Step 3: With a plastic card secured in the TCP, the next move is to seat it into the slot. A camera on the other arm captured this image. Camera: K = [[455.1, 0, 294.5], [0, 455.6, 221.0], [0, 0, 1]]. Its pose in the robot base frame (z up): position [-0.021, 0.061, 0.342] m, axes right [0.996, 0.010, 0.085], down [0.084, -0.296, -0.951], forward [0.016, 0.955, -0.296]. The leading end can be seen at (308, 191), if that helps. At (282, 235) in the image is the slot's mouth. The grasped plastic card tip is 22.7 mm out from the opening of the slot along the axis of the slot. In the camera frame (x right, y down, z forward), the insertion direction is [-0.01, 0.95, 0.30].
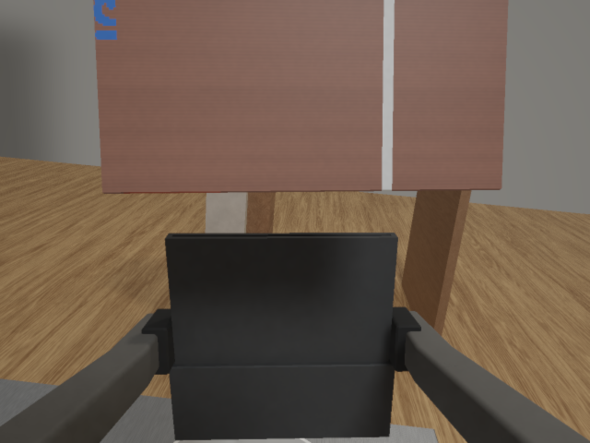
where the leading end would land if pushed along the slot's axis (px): (305, 338)
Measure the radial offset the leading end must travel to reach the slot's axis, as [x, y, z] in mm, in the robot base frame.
[-5.3, 46.9, -0.2]
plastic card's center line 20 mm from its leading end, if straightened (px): (310, 32)
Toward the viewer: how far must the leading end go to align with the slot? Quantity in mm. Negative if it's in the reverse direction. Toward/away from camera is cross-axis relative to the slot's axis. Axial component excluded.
-47.0
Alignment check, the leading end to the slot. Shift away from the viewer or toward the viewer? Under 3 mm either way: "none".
away
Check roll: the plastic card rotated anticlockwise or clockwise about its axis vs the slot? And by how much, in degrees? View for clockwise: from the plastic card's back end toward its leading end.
anticlockwise, 3 degrees
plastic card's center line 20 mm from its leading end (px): (307, 39)
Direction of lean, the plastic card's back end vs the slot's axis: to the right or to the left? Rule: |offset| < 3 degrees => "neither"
neither
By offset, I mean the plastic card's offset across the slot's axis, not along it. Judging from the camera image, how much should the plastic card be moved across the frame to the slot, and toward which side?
4.5 mm toward the left
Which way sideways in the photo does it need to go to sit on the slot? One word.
left
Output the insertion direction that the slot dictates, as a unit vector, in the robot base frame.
[0.08, 0.01, -1.00]
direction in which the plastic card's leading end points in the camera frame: [0.01, 1.00, 0.09]
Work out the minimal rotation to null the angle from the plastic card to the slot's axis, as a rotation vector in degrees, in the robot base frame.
[12, 1, 1]
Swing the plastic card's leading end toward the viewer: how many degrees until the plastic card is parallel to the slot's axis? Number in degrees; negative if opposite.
-12
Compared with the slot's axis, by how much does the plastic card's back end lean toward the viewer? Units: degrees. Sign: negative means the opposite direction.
-12
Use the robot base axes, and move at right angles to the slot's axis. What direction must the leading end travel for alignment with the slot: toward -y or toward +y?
+y
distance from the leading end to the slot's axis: 47.2 mm
